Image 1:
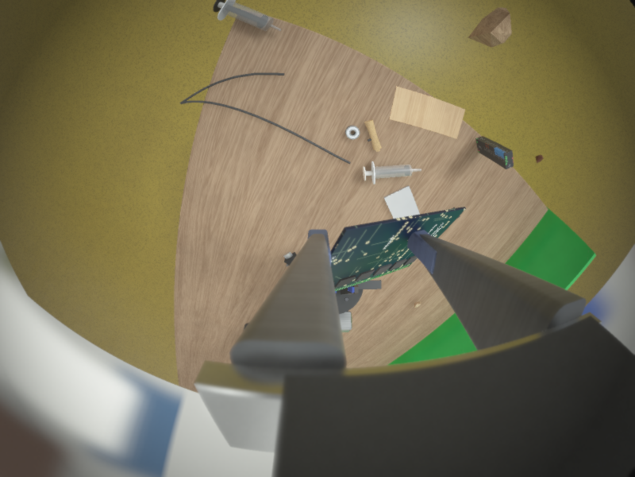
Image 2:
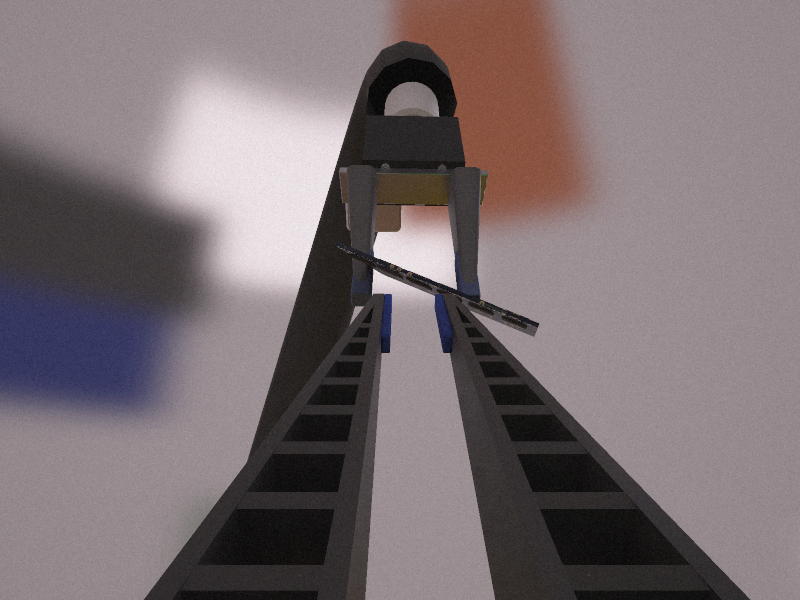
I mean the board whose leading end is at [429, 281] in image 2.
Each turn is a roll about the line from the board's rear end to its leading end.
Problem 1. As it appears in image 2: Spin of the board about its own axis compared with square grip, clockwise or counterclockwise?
Clockwise

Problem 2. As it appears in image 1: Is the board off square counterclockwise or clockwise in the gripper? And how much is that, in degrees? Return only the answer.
Counterclockwise, 23°

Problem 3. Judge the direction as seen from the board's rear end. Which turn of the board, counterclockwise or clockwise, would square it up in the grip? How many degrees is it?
Clockwise, 23°
